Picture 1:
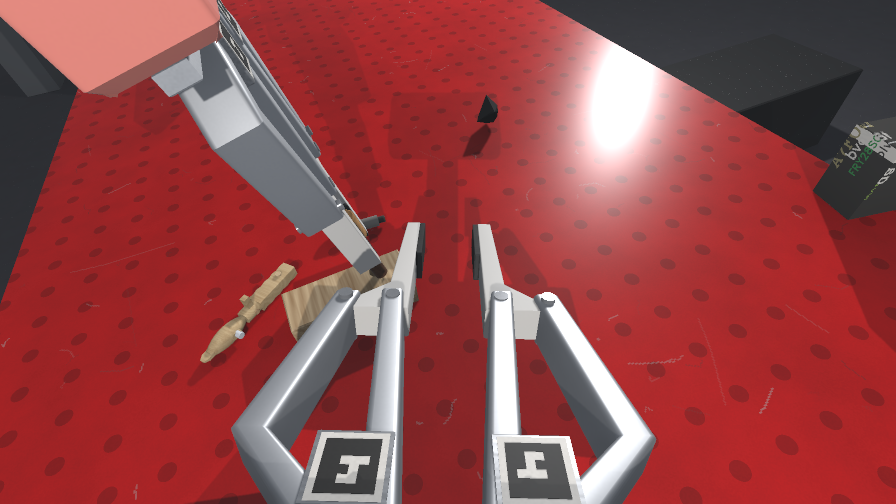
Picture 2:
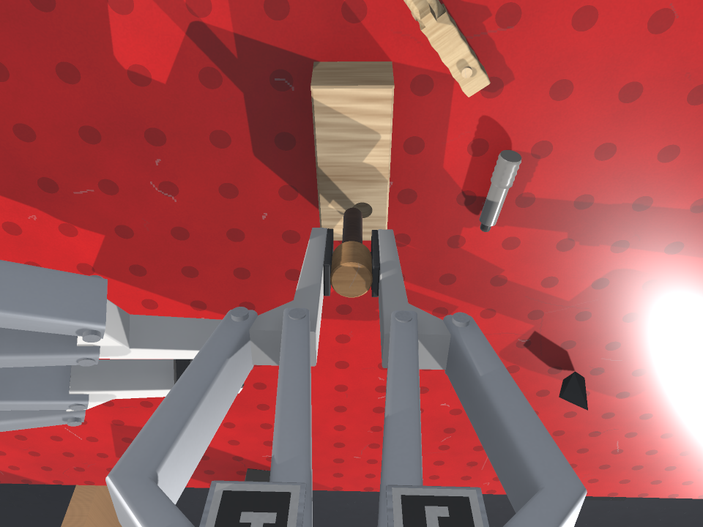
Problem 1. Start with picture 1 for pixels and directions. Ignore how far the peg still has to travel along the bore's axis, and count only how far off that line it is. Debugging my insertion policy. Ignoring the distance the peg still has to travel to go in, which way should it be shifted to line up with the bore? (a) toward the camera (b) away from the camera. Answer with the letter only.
b

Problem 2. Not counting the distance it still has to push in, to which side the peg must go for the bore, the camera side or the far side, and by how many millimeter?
To the far side, 3 mm.

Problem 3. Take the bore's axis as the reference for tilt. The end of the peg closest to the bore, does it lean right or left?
It leans right.

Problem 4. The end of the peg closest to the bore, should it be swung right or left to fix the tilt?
It should be swung left.

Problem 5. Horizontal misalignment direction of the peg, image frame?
right

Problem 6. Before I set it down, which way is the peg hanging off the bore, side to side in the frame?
Right

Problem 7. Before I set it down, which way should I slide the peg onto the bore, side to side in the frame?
Left
